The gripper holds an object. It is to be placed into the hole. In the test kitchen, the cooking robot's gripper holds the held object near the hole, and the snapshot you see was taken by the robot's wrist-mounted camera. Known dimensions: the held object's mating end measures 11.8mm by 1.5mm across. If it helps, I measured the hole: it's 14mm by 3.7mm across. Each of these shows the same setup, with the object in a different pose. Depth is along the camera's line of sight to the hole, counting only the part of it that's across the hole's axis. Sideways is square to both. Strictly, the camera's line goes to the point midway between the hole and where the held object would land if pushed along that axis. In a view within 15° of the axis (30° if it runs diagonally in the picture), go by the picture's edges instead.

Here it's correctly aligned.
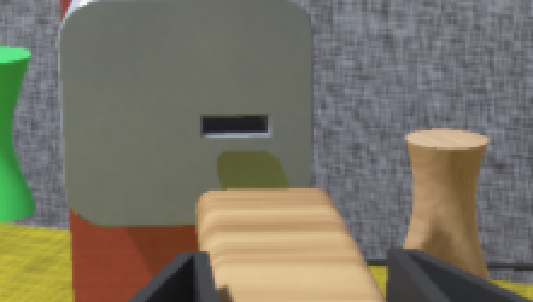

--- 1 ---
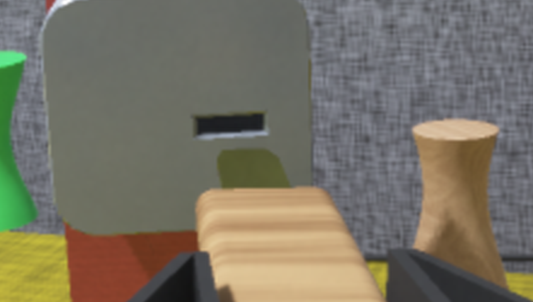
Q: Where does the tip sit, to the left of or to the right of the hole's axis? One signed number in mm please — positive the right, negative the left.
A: 2
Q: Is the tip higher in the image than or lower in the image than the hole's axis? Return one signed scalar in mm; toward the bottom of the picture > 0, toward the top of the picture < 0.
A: 3
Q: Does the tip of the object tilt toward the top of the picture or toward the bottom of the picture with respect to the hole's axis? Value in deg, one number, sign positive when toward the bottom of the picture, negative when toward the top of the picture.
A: 0
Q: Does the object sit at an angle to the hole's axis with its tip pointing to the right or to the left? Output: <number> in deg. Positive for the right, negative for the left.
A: 0
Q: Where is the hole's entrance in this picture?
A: [230, 125]
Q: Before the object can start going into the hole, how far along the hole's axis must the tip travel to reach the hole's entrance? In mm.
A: Hard to tell when looking along the axis: roughly 1 to 26 mm. A look from the side would help.

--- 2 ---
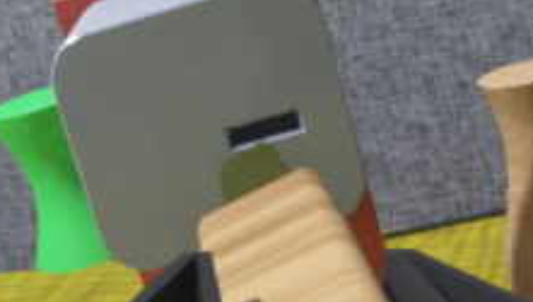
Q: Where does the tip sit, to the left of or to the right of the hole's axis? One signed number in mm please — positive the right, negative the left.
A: -5
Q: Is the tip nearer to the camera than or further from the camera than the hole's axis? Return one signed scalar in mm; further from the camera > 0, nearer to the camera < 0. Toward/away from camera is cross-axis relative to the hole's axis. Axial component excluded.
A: 4
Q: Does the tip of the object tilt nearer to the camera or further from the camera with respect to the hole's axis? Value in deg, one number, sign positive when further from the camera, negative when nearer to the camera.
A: 0
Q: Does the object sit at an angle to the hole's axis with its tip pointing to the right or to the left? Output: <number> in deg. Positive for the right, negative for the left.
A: -3
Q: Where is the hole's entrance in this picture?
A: [264, 130]
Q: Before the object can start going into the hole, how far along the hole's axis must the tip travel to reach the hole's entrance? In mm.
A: Hard to tell when looking along the axis: roughly 0 to 15 mm. A look from the side would help.

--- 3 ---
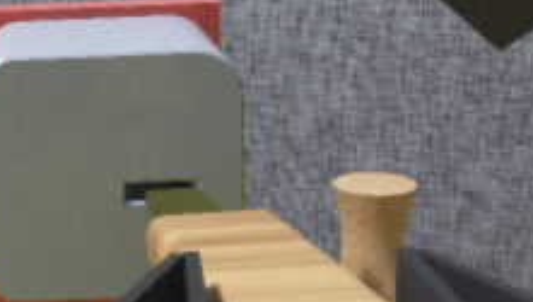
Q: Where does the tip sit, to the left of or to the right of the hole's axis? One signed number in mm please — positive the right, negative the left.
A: 1
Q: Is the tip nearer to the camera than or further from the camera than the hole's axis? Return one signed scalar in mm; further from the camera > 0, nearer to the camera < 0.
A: -1
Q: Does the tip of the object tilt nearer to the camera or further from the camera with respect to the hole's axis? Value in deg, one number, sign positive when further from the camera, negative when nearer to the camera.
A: 3
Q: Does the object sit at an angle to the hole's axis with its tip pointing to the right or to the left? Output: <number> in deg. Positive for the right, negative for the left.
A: -6
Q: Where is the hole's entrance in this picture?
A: [161, 191]
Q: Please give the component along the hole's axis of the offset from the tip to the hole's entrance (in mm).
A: 3 mm

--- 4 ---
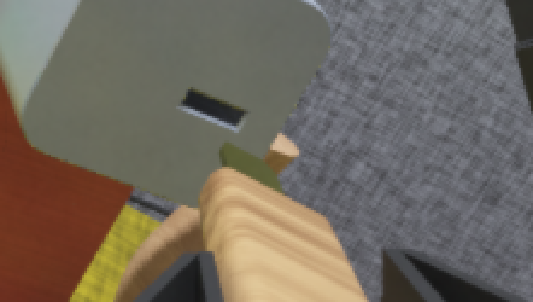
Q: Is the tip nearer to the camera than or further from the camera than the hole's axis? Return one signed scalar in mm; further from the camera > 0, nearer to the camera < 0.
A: 3
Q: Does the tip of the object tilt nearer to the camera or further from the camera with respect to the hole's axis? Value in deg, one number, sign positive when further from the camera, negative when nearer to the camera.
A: 20
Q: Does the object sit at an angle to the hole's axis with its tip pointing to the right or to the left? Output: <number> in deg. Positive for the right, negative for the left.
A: 5
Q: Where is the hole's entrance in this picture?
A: [214, 110]
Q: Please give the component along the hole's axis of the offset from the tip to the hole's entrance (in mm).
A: 15 mm

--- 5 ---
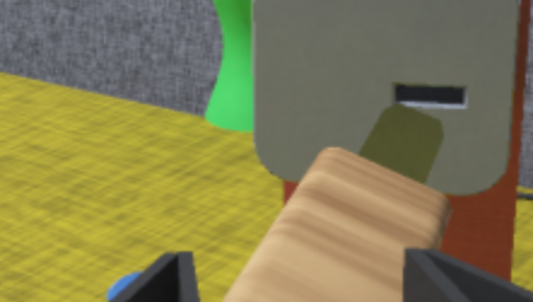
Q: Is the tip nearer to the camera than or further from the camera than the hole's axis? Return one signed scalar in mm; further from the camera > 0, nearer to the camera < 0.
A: -6
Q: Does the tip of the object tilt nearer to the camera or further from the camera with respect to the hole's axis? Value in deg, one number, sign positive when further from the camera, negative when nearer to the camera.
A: -1
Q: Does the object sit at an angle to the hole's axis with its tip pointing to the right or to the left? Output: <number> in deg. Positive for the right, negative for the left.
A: 4
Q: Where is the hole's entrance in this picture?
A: [429, 95]
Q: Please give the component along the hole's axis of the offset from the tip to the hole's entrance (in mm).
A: 29 mm

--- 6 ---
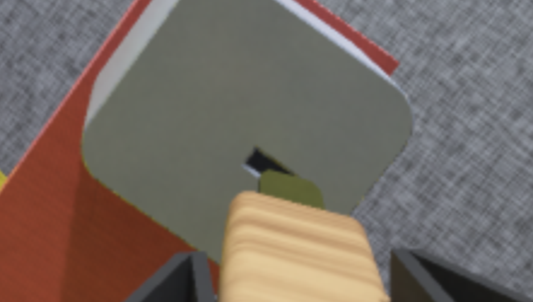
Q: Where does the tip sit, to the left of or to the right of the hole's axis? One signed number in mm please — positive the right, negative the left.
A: 2
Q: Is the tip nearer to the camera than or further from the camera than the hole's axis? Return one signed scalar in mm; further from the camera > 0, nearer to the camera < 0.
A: -1
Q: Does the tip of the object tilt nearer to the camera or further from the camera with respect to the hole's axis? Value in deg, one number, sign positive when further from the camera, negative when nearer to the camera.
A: 5
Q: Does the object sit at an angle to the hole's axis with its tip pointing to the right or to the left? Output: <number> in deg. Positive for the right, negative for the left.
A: 4
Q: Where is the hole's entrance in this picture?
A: [278, 176]
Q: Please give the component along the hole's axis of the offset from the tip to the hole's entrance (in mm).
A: 6 mm

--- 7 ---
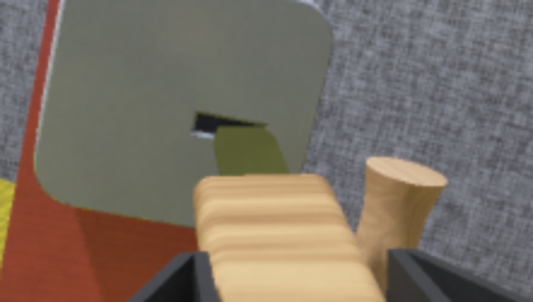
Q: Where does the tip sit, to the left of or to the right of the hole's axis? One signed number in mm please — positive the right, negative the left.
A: 2
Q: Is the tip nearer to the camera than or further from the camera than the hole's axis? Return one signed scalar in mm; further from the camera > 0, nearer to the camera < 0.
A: -1
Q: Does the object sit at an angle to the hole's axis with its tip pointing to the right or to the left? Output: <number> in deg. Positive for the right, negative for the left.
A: 2
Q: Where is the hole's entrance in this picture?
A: [229, 129]
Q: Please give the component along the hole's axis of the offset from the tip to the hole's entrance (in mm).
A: 7 mm
